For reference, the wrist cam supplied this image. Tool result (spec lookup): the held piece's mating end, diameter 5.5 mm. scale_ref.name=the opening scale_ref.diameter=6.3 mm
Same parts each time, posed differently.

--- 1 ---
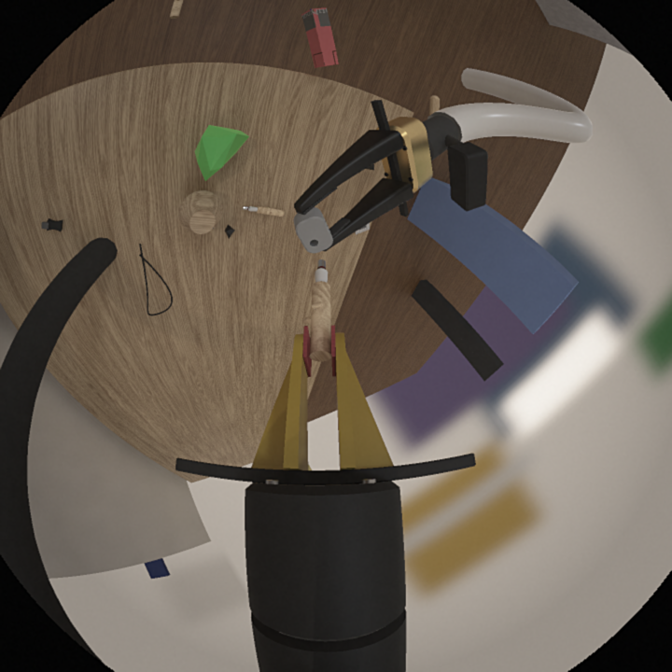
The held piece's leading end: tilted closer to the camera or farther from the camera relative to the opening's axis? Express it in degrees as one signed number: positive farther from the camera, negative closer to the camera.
+2
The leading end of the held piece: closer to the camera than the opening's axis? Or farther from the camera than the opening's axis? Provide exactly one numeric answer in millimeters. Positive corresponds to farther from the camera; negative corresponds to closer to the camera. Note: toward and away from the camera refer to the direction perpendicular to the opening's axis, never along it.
-3.3
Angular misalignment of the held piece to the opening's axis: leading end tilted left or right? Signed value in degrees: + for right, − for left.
+11
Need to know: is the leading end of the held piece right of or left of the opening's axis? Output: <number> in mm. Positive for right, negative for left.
+1.4
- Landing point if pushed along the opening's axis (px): [314, 239]
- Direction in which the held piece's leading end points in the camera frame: [-0.04, -0.83, 0.55]

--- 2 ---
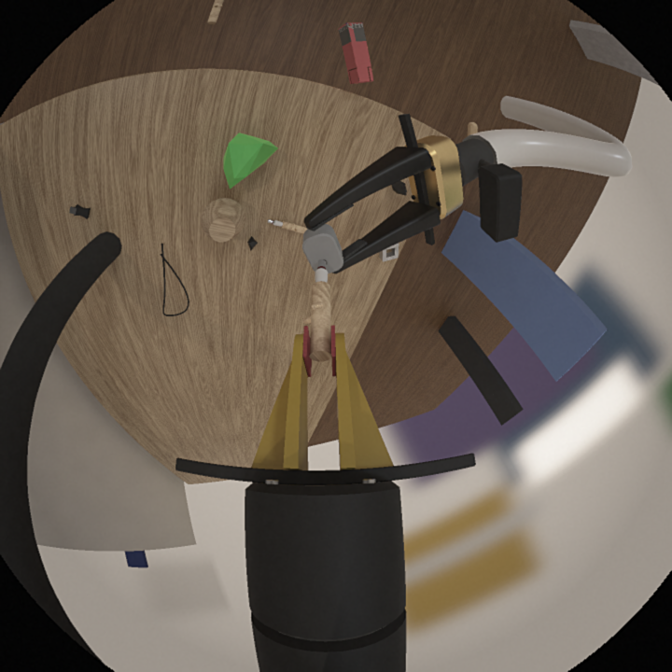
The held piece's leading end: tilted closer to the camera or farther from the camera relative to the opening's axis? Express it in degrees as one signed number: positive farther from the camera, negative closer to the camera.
-6
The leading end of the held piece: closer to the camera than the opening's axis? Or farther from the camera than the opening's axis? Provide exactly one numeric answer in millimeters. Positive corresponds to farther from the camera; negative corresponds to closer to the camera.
-3.7
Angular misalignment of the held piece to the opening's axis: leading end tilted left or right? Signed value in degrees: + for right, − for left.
+2
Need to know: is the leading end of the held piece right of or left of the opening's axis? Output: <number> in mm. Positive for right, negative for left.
-0.3
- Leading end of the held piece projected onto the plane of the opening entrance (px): [321, 258]
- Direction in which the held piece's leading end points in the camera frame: [-0.04, -0.83, 0.55]
